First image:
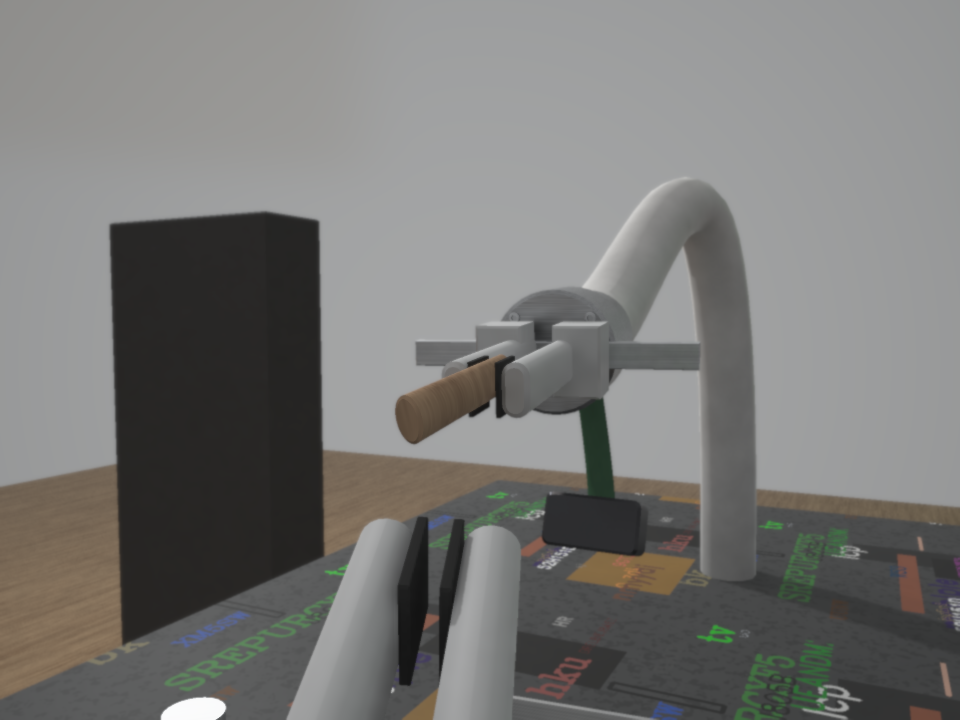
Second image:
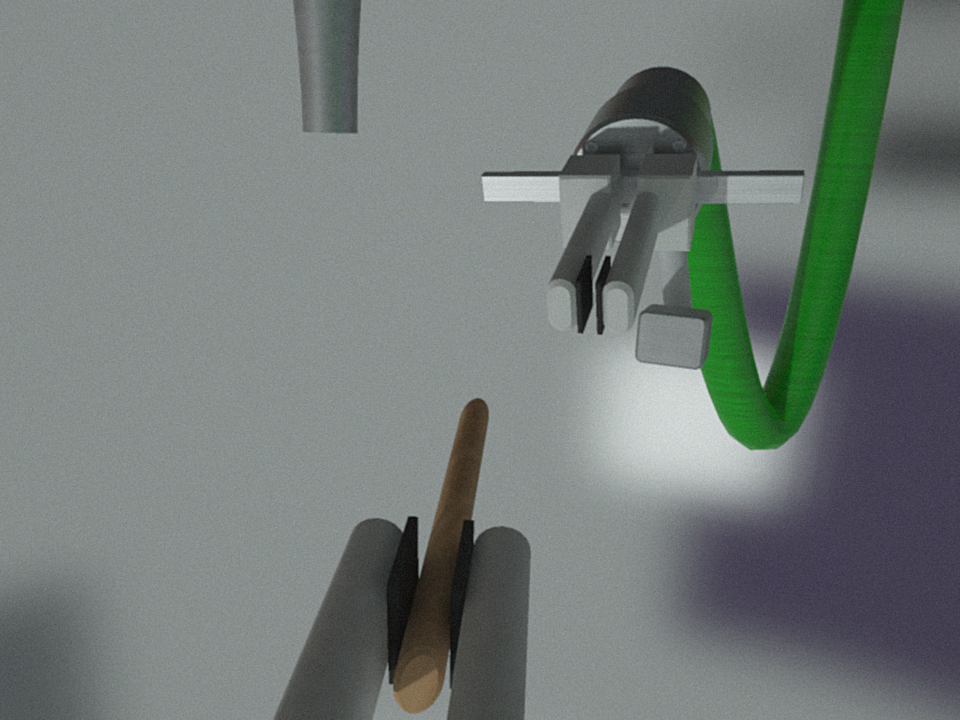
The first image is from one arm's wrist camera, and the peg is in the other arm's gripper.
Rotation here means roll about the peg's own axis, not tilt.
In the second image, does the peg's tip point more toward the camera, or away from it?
Away
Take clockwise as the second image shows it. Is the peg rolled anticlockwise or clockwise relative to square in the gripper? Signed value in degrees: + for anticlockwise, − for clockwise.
-13
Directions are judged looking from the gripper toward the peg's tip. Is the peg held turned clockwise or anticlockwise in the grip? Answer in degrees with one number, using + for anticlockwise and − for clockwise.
-13
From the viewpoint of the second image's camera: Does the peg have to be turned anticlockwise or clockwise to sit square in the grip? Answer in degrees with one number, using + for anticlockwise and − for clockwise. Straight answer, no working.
13
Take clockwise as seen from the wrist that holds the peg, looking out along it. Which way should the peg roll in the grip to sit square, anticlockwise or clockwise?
Anticlockwise
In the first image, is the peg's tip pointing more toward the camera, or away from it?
Toward
